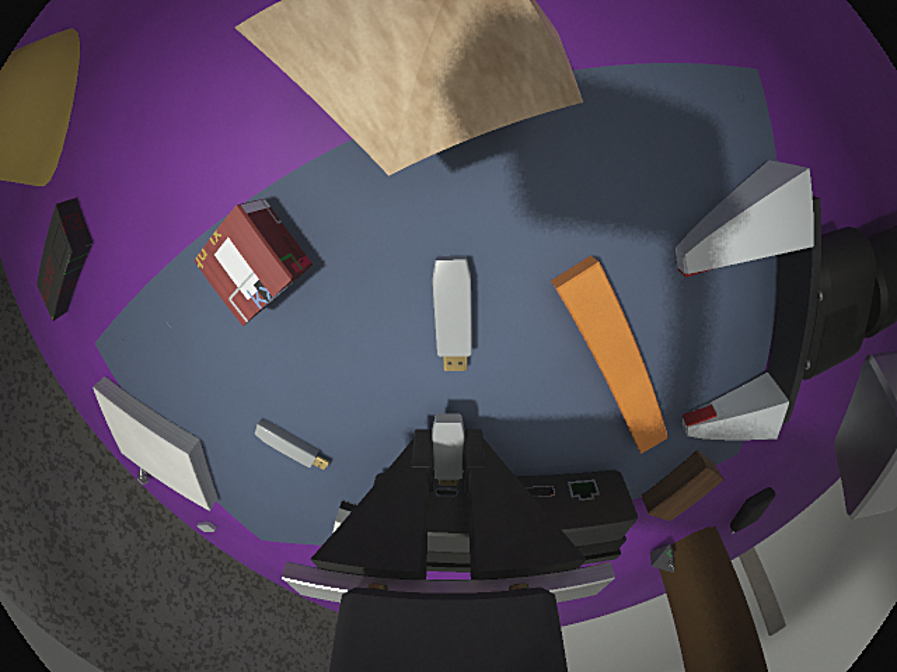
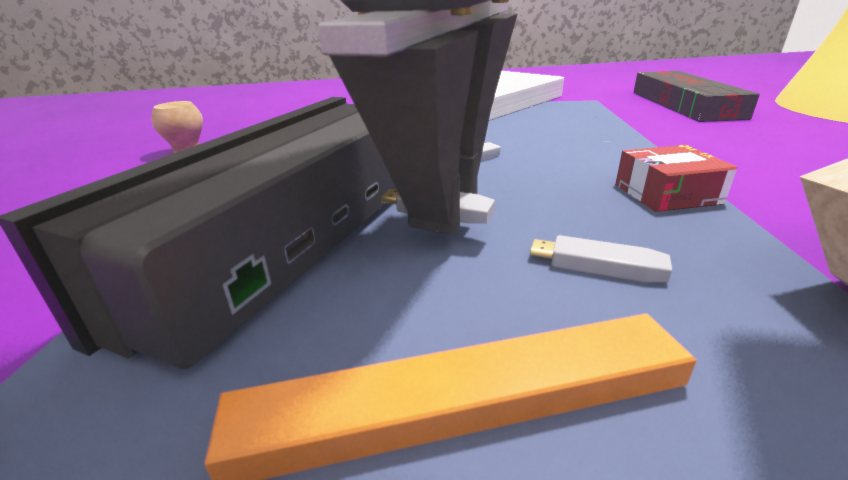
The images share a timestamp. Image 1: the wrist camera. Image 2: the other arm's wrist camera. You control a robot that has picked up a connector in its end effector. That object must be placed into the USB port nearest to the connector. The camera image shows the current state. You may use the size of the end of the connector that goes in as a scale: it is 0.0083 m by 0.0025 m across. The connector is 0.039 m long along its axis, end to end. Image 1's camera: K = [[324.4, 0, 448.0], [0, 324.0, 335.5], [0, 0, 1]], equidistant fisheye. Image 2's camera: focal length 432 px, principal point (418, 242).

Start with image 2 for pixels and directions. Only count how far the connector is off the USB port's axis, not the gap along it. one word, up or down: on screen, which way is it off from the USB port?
down
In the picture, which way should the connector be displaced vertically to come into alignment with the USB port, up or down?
Up
